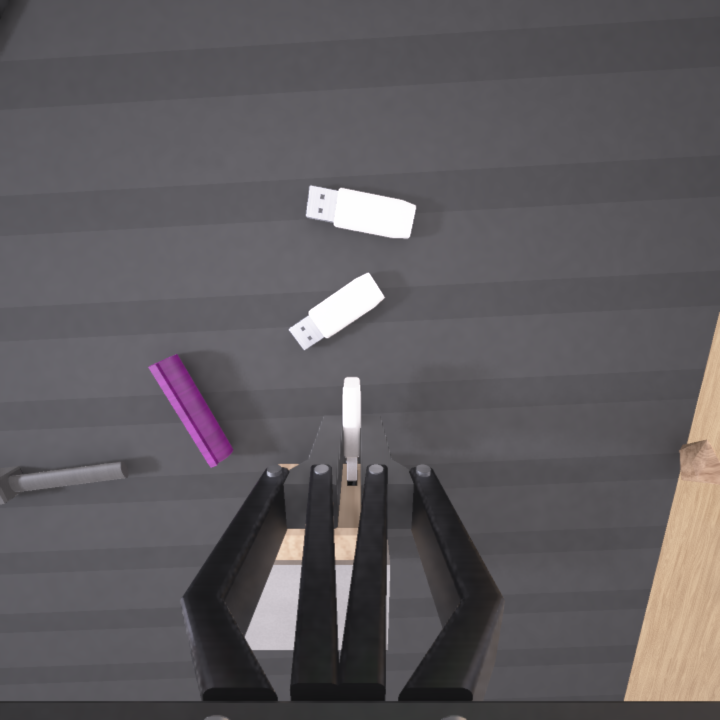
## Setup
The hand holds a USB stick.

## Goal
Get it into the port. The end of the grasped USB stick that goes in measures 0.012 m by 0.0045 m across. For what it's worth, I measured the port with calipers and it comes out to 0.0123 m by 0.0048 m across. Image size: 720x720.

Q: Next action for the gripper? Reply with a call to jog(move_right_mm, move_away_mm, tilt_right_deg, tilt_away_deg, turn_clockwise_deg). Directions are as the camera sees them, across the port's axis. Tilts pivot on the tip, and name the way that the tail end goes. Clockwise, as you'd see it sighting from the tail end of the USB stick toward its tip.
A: jog(0.0, 0.0, 0, 0, 0)
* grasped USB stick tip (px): (352, 472)
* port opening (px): (352, 477)
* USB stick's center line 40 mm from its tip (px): (351, 391)
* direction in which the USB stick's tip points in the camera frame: [0.00, 0.96, 0.28]
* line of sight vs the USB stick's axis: 55 degrees
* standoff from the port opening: 2.7 mm
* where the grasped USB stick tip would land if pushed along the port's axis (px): (352, 477)
